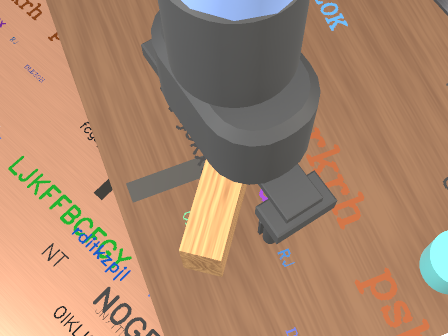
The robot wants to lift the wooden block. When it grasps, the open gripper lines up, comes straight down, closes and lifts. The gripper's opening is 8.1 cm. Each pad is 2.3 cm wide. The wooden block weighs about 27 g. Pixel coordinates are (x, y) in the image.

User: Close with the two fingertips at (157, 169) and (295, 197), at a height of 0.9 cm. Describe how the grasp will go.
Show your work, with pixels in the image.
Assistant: Way in: clear.
The fingers overlap it by 2.6 cm from their tips.
Width at the pads: 2.2 cm
Once gripped, the pads press on it head-on.
Weight: about 27 g
Center of mass: (215, 214), 2.3 cm horizontally from the middle of where it's gripped
The pads can hold that.
Answer: It's held firmly, and lifts cleanly.
